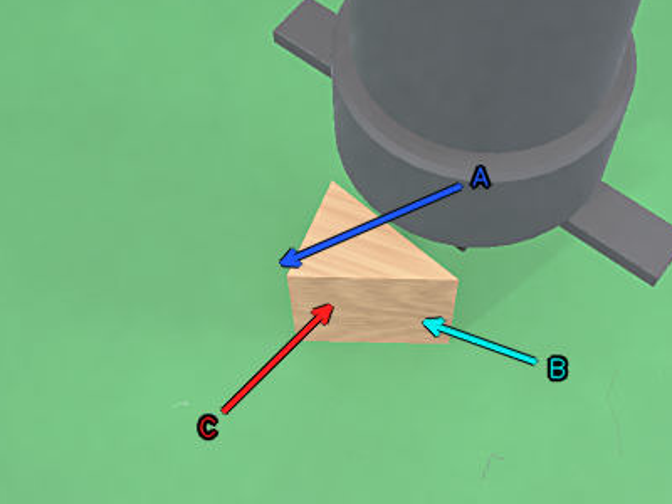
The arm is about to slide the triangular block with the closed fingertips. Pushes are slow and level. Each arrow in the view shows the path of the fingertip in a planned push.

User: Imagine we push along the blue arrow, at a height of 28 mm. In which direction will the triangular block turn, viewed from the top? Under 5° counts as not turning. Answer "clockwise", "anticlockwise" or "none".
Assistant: anticlockwise
